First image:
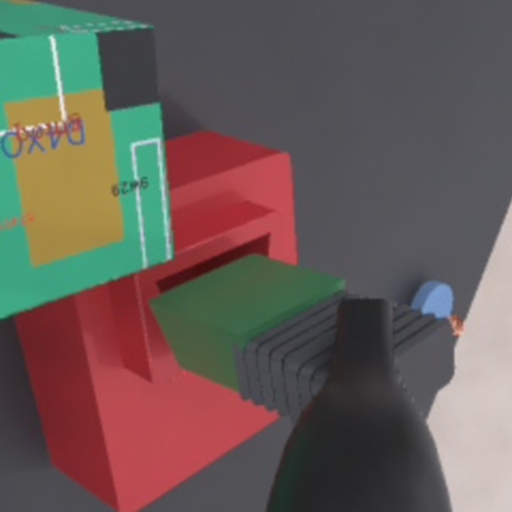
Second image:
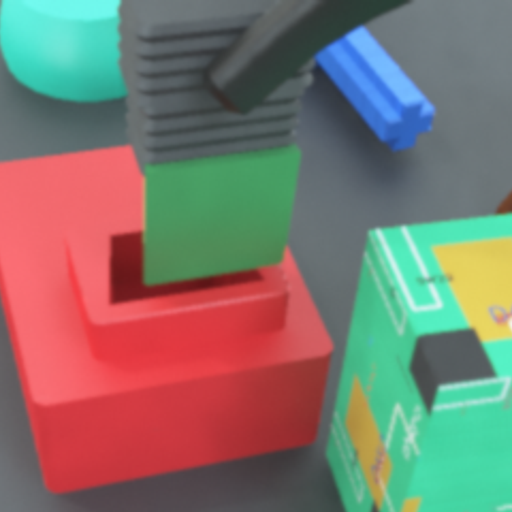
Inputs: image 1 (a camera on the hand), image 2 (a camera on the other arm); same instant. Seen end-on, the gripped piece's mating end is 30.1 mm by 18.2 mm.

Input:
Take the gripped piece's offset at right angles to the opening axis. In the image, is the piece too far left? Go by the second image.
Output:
No
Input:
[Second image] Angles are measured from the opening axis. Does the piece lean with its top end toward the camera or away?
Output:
toward
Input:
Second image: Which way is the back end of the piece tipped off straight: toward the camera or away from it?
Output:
The back end is tipped toward the camera.
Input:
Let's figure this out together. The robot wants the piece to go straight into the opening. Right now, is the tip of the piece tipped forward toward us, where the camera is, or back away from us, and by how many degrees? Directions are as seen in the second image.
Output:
Back away from us, 5 degrees.
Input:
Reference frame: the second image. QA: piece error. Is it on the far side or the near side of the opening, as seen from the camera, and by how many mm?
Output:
Far side, 2.2 mm
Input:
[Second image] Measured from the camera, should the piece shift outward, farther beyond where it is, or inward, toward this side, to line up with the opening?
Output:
Inward
